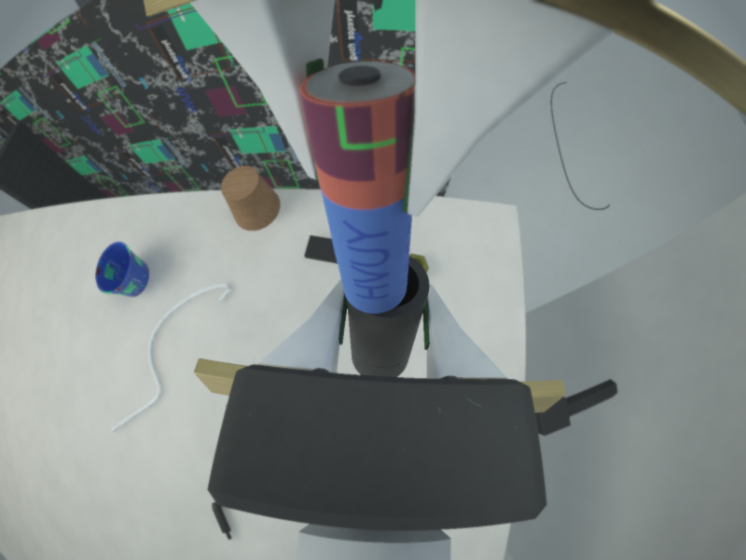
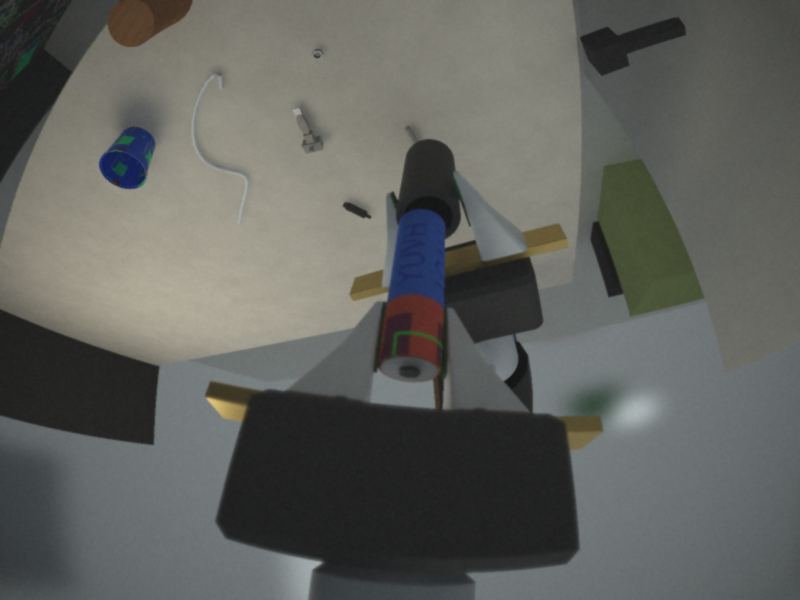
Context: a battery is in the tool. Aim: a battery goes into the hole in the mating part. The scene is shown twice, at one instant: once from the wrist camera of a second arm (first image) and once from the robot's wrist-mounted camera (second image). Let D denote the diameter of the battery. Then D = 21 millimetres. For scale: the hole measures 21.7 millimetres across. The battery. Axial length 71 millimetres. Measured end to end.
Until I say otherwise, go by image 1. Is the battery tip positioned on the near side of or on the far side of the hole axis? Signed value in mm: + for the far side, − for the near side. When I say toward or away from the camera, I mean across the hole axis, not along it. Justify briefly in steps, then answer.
Image 1: leading end at (375, 285), hole at (387, 281)
Image 2: leading end at (421, 226), hole at (428, 217)
Let g be the gap along the axis, d the offset away from image 1's camera, and s the offset to the right in image 1
s ≈ -4.2 mm
In image 1 it looks -1.9 mm out along the axis: 0.61 g + 0.8 d + 0.02 s = -1.9
In image 2 it looks 4.5 mm out along the axis: 0.54 g - 0.78 d - 0.3 s = 4.5
Solving: g = 1.3 mm, d = -3.3 mm
So: -3.3
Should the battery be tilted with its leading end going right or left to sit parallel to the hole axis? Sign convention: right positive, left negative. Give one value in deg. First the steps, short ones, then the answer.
Leading end at (375, 285)
50 mm back along its center line: (366, 164)
If it were straight, that would be at (381, 152)
The difference has a component of 14.0 px left
At about 4.59 px/mm, that's 14.0 / 4.59 = 3.1 mm
Its rear end leans asin(3.1 / 50) = 4° that way, so its leading end points right
So: -4
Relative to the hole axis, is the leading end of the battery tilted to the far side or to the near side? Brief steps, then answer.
If it were straight, the battery would be seen about 36° from end-on
It's seen about 31° from end-on
Its rear end leans 36 - 31 = 5° to the near side, so its leading end points to the far side
So: Far side
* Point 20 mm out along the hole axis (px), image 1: (392, 240)
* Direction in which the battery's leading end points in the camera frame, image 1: [0.04, 0.52, 0.86]
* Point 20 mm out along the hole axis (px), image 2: (427, 244)
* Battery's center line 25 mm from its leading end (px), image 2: (418, 267)
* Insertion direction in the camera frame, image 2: [0.07, -0.73, 0.67]
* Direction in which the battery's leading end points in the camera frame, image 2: [0.09, -0.81, 0.58]
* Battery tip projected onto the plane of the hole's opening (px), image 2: (422, 225)
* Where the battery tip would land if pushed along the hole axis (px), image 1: (375, 287)
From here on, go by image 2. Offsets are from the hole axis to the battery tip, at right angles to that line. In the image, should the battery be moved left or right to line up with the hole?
Right
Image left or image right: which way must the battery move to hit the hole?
Image right
